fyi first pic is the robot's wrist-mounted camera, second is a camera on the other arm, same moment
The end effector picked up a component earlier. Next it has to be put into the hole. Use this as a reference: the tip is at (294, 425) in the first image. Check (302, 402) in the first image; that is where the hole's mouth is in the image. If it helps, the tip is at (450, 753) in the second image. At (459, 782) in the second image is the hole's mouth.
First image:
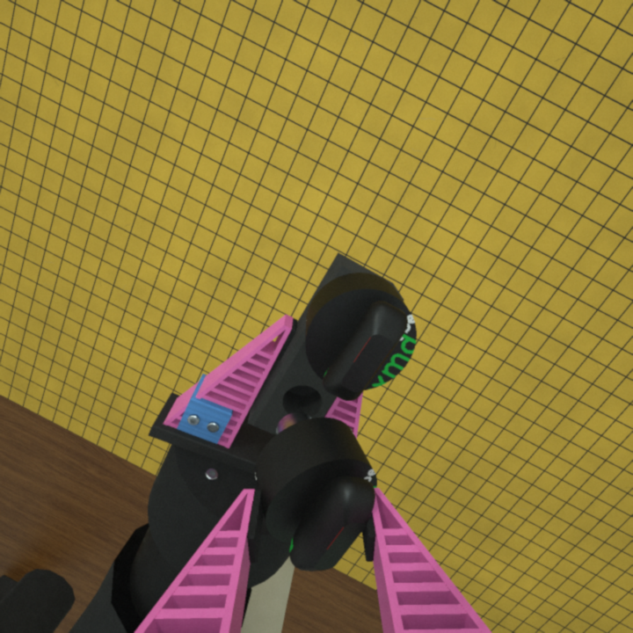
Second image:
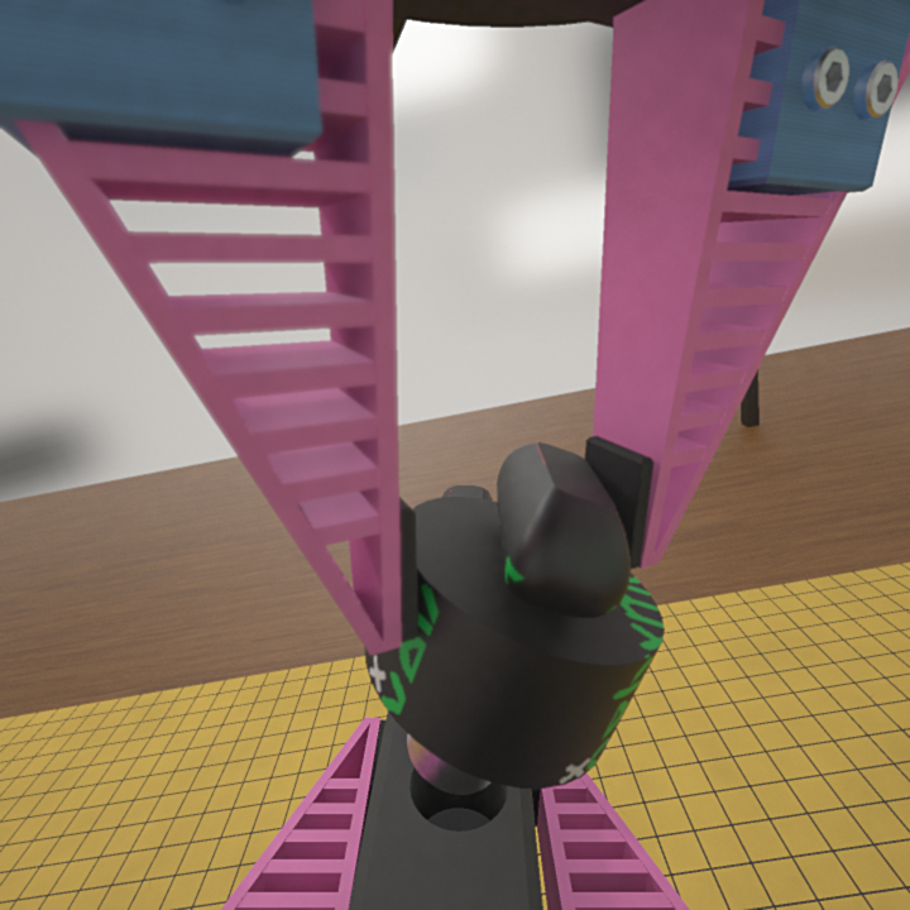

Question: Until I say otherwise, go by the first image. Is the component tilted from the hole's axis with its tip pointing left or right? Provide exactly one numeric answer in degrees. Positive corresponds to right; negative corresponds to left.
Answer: -18
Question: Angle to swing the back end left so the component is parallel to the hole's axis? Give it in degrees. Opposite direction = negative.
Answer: 18
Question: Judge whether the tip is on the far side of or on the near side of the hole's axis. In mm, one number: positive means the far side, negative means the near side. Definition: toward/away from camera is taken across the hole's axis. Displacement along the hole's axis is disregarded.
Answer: 2.7
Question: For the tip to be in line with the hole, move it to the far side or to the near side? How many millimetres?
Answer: 2.7 mm to the near side
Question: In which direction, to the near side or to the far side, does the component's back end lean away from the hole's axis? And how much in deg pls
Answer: 6° to the far side
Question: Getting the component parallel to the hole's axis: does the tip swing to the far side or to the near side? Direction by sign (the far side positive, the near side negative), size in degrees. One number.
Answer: 6
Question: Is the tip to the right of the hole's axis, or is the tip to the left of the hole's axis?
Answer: left
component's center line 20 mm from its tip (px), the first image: (311, 472)
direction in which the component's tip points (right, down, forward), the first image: [-0.31, -0.47, 0.82]
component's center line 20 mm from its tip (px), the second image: (501, 634)
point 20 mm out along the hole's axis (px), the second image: (459, 674)
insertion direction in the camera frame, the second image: [0.00, 0.94, 0.34]
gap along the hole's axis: 9.7 mm
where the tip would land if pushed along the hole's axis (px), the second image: (450, 805)
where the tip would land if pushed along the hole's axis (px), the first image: (295, 408)
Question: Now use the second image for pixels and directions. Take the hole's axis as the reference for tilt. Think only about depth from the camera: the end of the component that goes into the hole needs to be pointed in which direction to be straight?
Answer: Away from the camera
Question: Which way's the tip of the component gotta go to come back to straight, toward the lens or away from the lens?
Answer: Away
